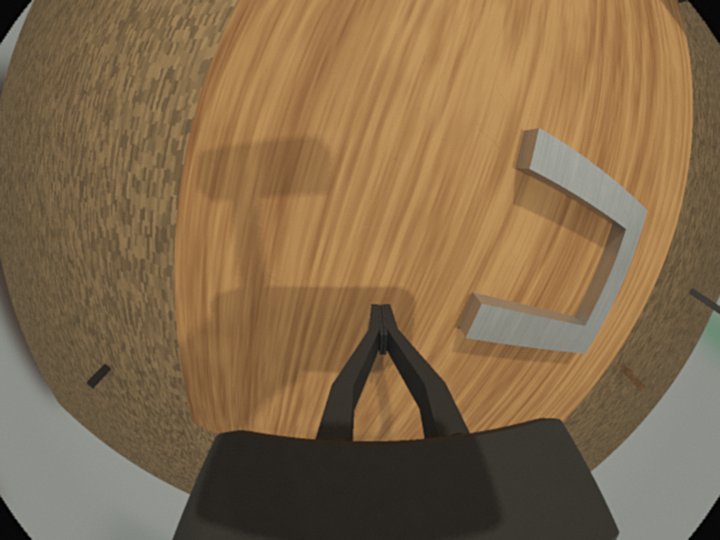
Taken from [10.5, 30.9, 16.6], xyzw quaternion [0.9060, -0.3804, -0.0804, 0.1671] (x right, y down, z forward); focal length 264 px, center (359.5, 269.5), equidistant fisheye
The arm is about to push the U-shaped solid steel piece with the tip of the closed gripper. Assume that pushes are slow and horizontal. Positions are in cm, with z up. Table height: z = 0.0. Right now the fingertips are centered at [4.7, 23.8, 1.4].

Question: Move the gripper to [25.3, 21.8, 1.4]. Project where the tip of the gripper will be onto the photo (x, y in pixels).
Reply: [593, 142]

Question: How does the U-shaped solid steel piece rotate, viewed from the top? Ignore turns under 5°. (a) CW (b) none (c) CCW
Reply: a

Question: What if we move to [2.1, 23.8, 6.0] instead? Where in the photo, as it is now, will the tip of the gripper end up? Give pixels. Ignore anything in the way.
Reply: [351, 383]

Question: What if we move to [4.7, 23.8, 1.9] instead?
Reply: [380, 318]

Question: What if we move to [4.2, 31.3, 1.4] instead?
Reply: [288, 243]

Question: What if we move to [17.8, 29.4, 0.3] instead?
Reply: [464, 112]
